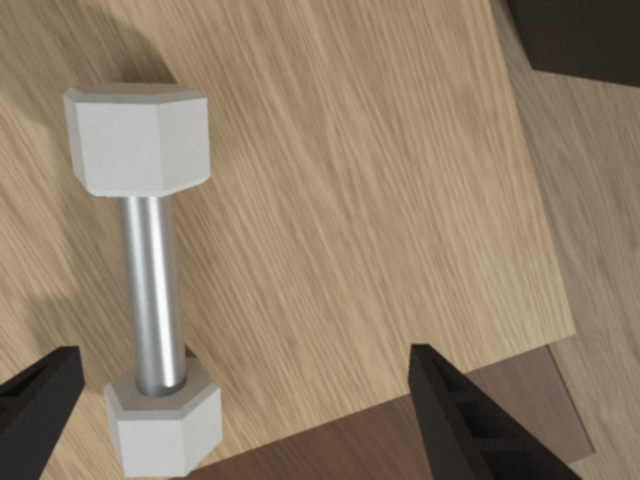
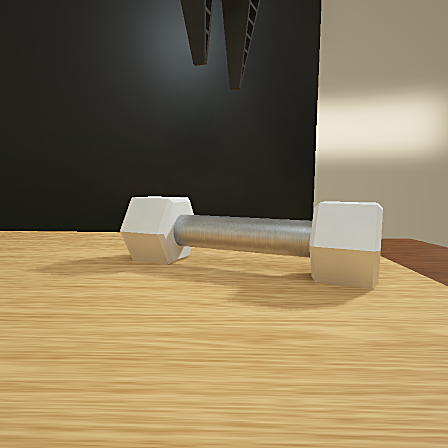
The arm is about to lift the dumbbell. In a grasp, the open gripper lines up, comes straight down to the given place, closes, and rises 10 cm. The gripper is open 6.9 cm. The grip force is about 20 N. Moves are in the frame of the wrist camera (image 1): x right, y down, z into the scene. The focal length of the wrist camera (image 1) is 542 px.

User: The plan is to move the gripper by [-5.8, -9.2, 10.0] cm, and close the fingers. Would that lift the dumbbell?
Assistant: No

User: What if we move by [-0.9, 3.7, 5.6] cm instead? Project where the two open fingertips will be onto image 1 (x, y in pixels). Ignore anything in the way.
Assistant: [131, 442] and [351, 439]

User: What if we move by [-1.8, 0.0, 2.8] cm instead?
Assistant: [61, 340] and [325, 339]

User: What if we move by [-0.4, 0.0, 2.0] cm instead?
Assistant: [99, 346] and [378, 344]

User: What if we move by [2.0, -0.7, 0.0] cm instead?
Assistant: [177, 330] and [501, 328]

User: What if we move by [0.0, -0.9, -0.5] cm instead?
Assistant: [71, 328] and [413, 326]

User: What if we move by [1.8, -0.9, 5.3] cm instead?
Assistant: [217, 297] and [439, 297]
